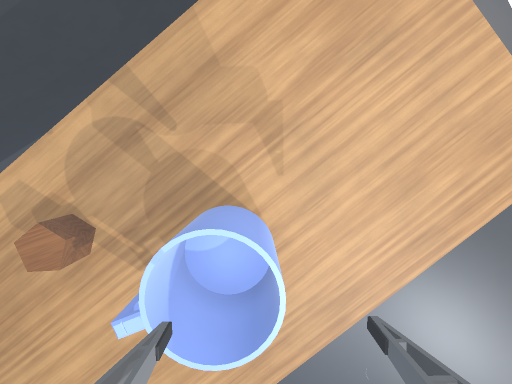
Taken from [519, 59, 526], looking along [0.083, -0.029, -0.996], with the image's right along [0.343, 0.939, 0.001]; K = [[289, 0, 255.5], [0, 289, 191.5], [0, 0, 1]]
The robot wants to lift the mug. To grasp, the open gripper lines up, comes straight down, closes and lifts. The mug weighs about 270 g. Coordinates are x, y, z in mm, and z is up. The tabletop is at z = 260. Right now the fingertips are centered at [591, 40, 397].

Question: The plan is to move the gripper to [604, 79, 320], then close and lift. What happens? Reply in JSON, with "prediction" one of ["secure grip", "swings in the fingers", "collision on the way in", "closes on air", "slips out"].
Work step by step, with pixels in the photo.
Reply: Open fingertips: [258, 267] and [382, 264]
Their height above the table: 60 mm
Way in: clear.
The fingers overlap it by 41 mm from their tips.
Width at the pads: 3 mm
Once gripped, the pads press on it head-on.
Weight: about 270 g
Center of mass: [216, 270], 48 mm horizontally from the middle of where it's gripped
The pads can hold that.
Answer: {"prediction": "secure grip"}

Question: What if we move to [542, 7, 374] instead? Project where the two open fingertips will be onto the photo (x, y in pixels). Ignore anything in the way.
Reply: [94, 242] and [263, 237]

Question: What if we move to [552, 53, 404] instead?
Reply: [164, 246] and [375, 240]
